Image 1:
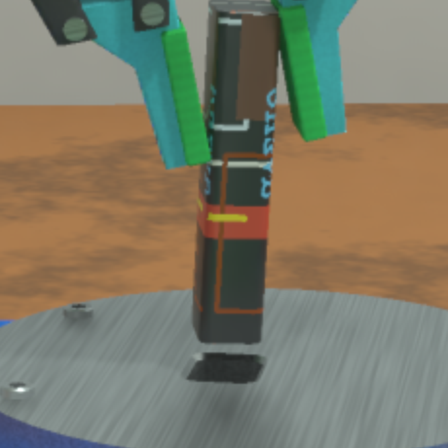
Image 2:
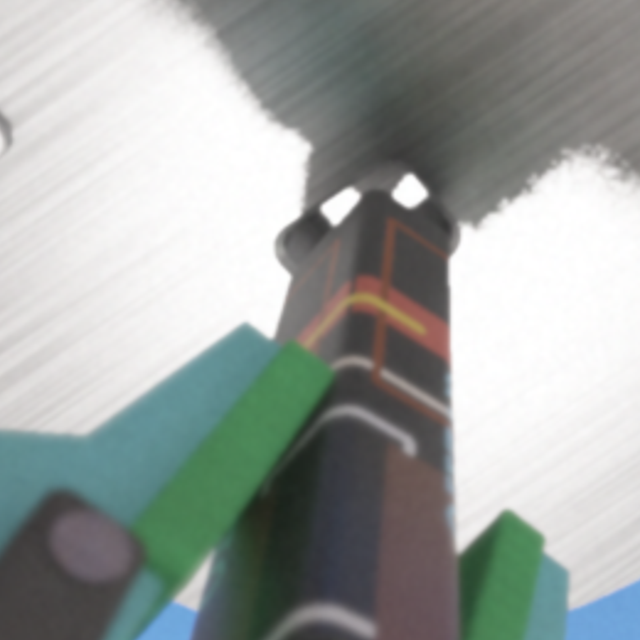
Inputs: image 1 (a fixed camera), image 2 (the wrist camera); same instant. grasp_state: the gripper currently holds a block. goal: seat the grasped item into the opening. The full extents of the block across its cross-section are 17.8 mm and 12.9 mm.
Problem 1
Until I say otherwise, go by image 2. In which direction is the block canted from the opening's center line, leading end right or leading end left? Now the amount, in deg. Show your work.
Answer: Leading end at (370, 263)
50 mm back along its center line: (331, 558)
If it were straight, that would be at (319, 548)
The difference has a component of 14.1 px right
At about 13.27 px/mm, that's 14.1 / 13.27 = 1.1 mm
Its rear end leans asin(1.1 / 50) = 1° that way, so its leading end points left
So: 1° left
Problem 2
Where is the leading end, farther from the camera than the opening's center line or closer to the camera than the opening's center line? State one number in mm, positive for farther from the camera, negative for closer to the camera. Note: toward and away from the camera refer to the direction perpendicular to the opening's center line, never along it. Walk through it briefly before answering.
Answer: Image 2: leading end at (370, 263), opening at (368, 242)
Image 1: leading end at (226, 332), opening at (224, 367)
Let g be the gap along the axis, d the offset away from image 2's camera, and s the offset to the right in image 2
s ≈ 0.6 mm
In image 2 it looks 2.5 mm out along the axis: 0.43 g + 0.9 d = 2.5
In image 1 it looks 7.2 mm out along the axis: 0.96 g - 0.23 d + 0.17 s = 7.2
Solving: g = 7.2 mm, d = -0.7 mm
So: -0.7
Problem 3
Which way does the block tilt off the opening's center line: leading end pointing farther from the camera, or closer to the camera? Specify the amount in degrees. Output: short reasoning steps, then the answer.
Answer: If it were straight, the block would be seen about 26° from end-on
It's seen about 28° from end-on
Its rear end leans 28 - 26 = 2° farther from the camera, so its leading end points closer to the camera
So: 2° closer
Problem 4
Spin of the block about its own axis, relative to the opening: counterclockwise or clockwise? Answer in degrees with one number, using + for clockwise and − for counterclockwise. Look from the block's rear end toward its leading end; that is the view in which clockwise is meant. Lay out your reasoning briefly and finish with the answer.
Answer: Across its leading end, its midline runs from (325, 234) to (413, 291)
Matched to the opening, that would run from (335, 225) to (403, 300)
So it's rolled about 15° counterclockwise
So: -15
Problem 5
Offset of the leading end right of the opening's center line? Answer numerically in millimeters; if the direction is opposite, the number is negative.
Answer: +0.6
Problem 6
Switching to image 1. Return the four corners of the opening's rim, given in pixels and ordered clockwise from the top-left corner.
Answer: (198, 353), (264, 356), (252, 382), (183, 378)
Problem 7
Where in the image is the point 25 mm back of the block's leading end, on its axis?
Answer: (232, 213)
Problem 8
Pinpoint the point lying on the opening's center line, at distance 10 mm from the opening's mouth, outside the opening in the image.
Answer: (226, 320)
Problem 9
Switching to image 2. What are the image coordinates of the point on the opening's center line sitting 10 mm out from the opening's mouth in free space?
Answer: (362, 278)
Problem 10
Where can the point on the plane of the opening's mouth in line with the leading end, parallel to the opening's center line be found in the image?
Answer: (374, 238)
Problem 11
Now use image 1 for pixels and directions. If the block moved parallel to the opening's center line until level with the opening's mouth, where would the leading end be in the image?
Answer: (225, 366)
